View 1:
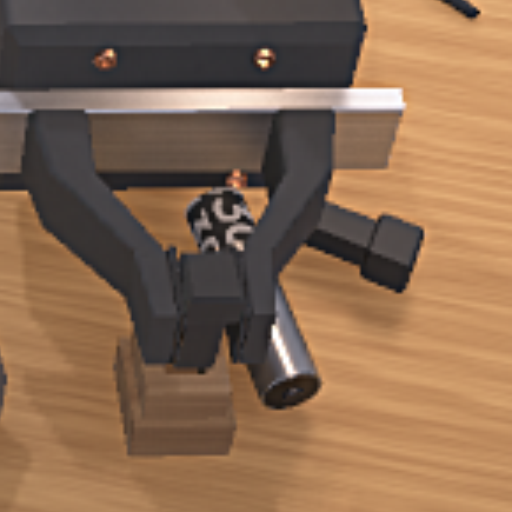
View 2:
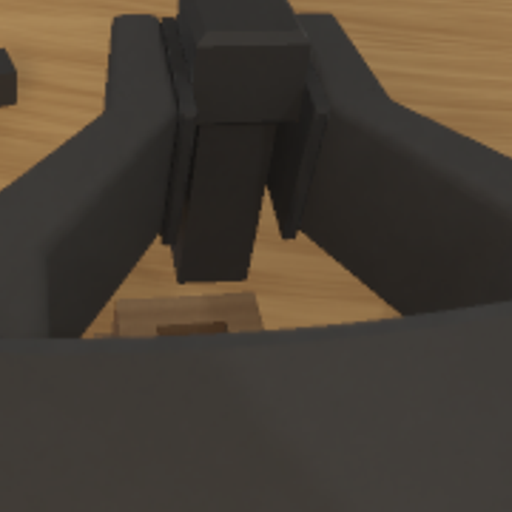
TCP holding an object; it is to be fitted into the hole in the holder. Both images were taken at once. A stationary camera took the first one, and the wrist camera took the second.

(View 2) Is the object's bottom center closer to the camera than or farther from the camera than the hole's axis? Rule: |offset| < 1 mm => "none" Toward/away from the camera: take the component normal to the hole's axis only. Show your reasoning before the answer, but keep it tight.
View 2: bottom at (206, 259), hole at (196, 351)
View 1: bottom at (190, 350), hole at (182, 356)
Let g be the gap along the axis, d the offset away from view 2's camera, and s the offset to the right in view 2
s ≈ -1.3 mm
In view 2 it looks 11.2 mm out along the axis: 0.59 g + 0.8 d + 0.01 s = 11.2
In view 1 it looks 1.5 mm out along the axis: 0.54 g - 0.84 d - 0.02 s = 1.5
Solving: g = 11.4 mm, d = 5.6 mm
=> farther

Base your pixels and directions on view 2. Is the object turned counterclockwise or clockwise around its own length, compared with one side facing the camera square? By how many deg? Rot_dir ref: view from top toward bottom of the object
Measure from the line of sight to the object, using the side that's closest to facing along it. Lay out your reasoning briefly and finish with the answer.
Across its bottom, its midline runs from (173, 260) to (240, 257)
Square to the camera, that would run from (173, 254) to (240, 263)
So it's rolled about 15° counterclockwise
=> 15° counterclockwise

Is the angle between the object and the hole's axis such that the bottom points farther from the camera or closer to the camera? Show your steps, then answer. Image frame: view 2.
If it were straight, the object would be seen about 42° from end-on
It's seen about 48° from end-on
Its top leans 48 - 42 = 6° farther from the camera, so its bottom points closer to the camera
=> closer

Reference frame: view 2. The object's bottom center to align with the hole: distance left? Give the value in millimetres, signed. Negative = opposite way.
-1.3
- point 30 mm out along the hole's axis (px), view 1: (200, 279)
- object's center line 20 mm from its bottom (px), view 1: (204, 307)
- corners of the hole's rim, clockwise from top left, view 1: (158, 338), (199, 337), (207, 374), (165, 375)
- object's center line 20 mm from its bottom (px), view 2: (228, 124)
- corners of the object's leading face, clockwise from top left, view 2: (168, 237), (234, 235), (246, 280), (177, 284)
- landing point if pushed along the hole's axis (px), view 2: (194, 316)
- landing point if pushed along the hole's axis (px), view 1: (184, 379)

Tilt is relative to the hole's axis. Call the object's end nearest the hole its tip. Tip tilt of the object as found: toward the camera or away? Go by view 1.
As found, the tip is tilted 5° away from the camera.

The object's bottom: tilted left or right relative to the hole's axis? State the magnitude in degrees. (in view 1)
2° left

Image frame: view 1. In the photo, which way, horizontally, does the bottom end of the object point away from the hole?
Left
